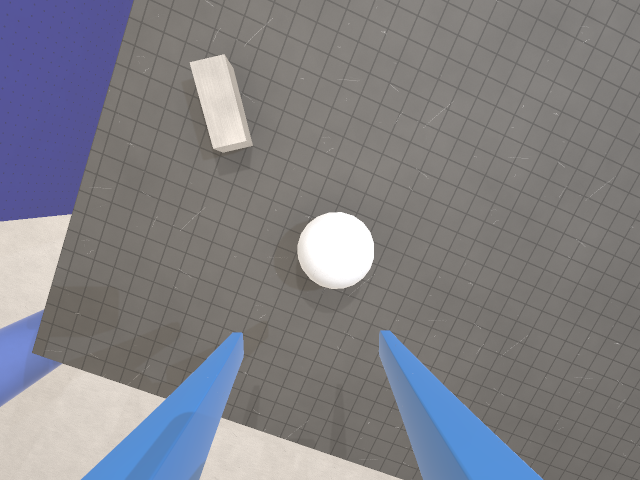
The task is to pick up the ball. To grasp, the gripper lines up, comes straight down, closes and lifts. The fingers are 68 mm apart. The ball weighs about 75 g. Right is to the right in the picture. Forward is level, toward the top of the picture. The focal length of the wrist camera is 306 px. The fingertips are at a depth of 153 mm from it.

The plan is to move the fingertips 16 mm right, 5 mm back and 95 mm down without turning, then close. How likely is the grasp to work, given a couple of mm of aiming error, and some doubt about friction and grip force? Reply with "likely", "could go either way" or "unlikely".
unlikely

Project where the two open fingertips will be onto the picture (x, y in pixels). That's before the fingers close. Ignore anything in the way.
[290, 290] and [373, 289]

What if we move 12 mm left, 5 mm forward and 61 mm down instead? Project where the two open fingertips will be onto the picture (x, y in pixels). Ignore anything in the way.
[245, 292] and [343, 291]

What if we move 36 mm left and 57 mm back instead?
[179, 445] and [308, 442]

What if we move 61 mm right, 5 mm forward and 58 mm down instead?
[351, 293] and [448, 292]

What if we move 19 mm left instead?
[205, 344] and [342, 342]
